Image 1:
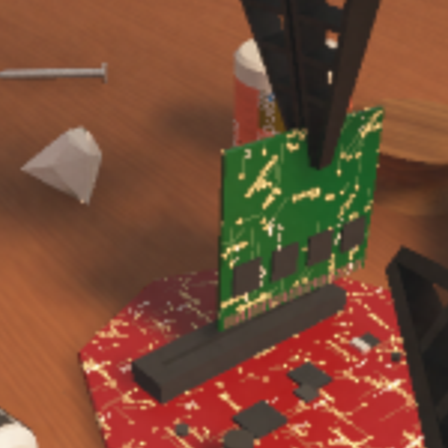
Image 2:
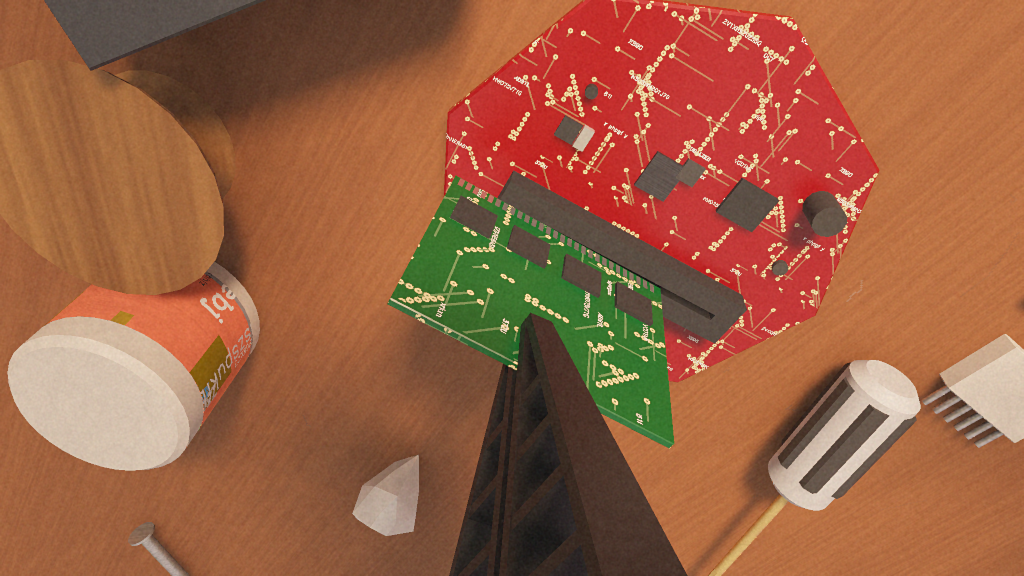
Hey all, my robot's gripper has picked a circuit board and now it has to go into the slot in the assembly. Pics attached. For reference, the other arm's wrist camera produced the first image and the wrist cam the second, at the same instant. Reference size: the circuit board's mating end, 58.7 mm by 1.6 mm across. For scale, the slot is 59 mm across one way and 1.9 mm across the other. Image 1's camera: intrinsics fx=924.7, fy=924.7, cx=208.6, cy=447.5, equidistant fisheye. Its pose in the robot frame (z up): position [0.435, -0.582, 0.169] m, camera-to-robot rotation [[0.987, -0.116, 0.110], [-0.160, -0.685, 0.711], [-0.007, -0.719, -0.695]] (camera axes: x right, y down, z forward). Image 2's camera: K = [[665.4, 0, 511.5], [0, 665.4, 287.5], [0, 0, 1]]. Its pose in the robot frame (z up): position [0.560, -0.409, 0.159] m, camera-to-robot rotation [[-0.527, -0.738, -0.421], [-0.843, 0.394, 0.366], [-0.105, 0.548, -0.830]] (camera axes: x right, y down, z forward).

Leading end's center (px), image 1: (294, 296)
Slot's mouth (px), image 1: (244, 323)
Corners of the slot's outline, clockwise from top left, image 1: (162, 361), (314, 287), (318, 289), (166, 365)
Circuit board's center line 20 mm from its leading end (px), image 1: (299, 237)
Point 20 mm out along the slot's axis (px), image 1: (246, 265)
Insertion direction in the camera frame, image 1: [0.01, 0.72, 0.69]
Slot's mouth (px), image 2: (618, 267)
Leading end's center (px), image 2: (559, 235)
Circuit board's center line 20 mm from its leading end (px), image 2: (552, 277)
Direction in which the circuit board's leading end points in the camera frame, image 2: [0.14, -0.53, 0.84]
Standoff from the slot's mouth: 0.2 cm
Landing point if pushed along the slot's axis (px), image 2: (559, 231)
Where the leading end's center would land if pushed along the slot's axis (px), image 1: (294, 302)
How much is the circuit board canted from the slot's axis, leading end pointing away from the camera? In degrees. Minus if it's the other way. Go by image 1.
-2
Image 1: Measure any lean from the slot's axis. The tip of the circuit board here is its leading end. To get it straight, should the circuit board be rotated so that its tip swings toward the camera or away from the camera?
Away from the camera
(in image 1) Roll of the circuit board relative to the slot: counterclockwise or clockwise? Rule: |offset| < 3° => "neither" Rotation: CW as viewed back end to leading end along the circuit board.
neither
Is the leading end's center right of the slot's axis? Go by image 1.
Yes
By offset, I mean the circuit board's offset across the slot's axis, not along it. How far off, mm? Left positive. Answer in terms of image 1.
-14 mm
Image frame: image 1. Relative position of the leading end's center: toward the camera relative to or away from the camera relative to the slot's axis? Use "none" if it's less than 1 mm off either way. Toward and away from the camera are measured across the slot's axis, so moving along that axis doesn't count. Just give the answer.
Away
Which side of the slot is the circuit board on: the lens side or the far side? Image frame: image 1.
the far side
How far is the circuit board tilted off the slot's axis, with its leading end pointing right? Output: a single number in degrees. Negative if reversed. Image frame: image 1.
-1
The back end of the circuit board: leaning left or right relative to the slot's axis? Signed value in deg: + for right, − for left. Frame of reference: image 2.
-2
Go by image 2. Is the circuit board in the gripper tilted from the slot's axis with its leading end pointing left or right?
Right
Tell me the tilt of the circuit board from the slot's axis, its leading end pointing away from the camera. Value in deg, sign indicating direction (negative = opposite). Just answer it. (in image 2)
+1
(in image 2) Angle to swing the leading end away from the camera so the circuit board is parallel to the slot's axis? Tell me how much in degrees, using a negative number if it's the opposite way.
-1
